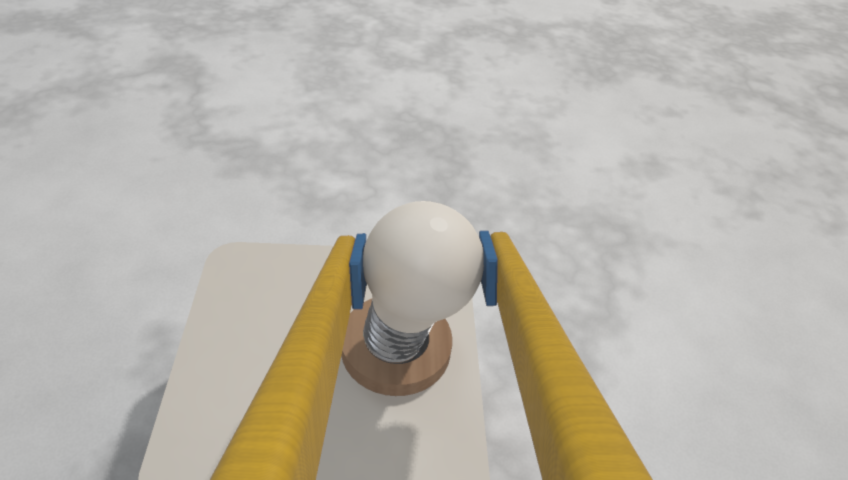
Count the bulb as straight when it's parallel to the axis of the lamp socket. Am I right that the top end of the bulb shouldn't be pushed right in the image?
Yes
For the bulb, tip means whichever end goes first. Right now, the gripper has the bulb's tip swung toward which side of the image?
Left
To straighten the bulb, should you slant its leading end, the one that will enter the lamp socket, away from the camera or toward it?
toward
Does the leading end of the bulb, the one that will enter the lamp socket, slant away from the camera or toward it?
away
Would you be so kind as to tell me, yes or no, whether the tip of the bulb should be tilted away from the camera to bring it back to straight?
No
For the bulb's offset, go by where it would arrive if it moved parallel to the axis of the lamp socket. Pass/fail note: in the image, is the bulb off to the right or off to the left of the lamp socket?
Off to the left
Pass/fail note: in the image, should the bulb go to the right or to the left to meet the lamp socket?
To the right
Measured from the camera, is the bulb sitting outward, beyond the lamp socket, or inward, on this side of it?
Inward
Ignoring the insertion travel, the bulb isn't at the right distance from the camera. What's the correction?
Move it farther from the camera.
